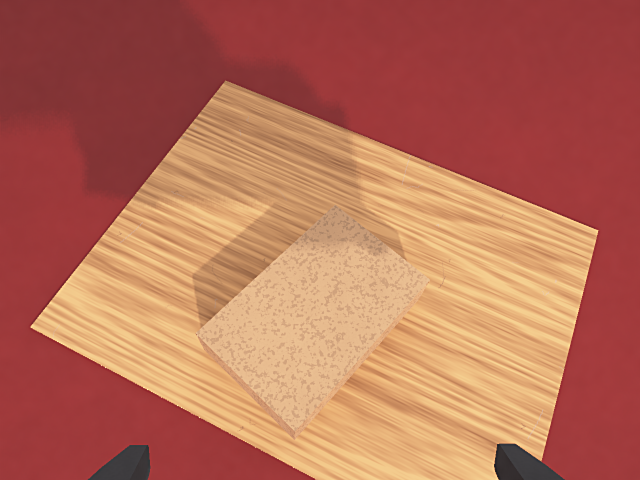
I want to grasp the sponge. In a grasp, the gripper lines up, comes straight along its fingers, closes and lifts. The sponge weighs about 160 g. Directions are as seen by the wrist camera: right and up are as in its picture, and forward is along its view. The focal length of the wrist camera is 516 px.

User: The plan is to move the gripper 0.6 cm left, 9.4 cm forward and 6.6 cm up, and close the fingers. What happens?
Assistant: The fingers miss it, and close on air.

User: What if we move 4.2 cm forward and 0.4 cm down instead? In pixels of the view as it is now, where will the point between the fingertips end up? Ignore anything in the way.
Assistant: [324, 420]

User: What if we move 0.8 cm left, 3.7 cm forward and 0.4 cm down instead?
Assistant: [302, 426]

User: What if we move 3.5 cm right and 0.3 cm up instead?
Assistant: [437, 446]

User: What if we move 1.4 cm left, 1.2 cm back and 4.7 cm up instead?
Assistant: [276, 310]
